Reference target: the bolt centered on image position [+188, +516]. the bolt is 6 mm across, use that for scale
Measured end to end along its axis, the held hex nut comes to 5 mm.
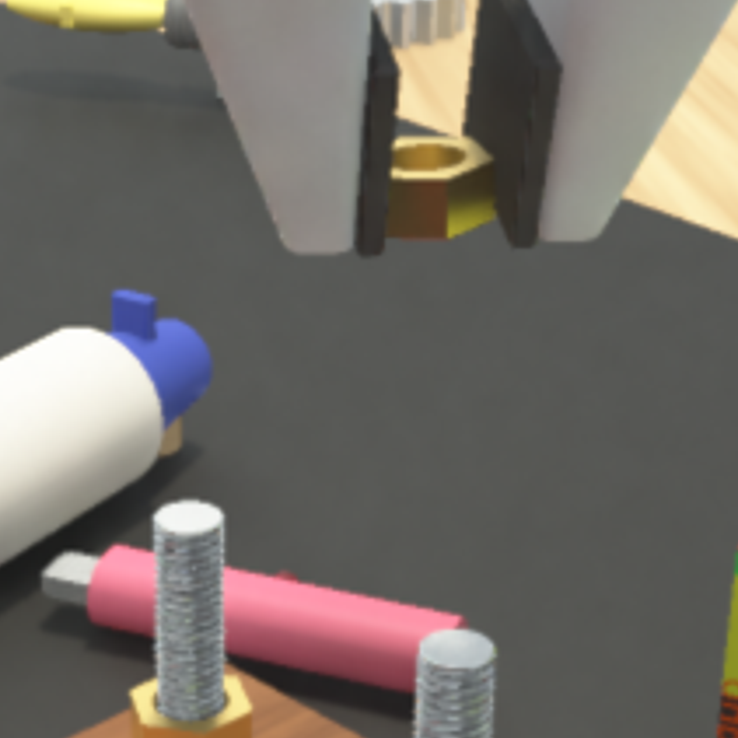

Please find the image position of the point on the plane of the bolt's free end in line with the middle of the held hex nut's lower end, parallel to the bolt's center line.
x=415, y=515
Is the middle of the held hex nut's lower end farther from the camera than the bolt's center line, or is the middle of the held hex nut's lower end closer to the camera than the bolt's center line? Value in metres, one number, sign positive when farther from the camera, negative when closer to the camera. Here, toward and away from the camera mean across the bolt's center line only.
0.0007
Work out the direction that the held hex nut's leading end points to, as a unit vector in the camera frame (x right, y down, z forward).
[0.05, 0.90, 0.44]
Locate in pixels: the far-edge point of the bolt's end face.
x=190, y=501
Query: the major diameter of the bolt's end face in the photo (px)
69
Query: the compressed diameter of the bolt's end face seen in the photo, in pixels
31
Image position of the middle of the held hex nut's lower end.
x=426, y=219
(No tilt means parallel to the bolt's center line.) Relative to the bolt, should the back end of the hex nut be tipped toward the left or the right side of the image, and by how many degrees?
Toward the right side, 4.6 degrees
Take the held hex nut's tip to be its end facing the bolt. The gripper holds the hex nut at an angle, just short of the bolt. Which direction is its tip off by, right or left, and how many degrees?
Right, 4.6 degrees
